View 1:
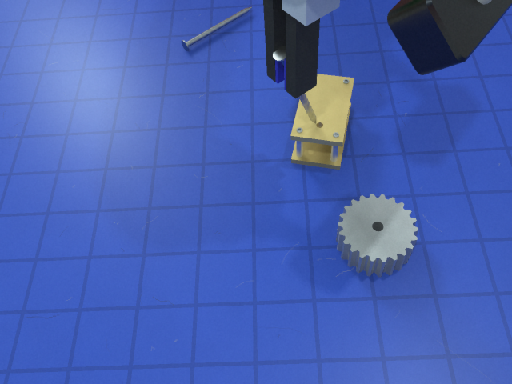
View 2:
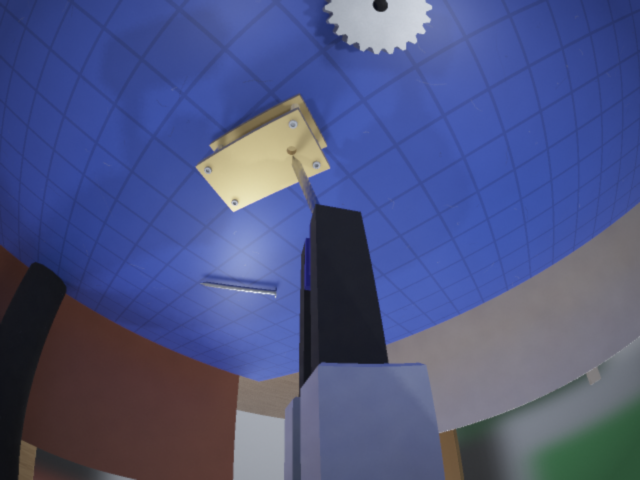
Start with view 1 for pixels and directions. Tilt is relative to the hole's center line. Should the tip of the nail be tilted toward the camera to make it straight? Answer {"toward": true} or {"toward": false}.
{"toward": true}

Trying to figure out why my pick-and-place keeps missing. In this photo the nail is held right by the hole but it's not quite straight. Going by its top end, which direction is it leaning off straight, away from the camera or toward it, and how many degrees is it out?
Toward the camera, 9°

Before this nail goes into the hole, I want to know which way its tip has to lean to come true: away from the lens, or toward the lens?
Toward the lens

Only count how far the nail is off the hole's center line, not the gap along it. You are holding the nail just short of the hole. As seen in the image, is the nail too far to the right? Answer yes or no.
No

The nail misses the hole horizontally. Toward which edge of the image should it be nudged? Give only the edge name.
right

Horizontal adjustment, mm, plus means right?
2.9 mm

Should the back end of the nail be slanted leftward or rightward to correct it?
It should be slanted rightward.

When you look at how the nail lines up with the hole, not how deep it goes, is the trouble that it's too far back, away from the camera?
Yes

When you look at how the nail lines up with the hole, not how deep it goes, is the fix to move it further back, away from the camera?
No
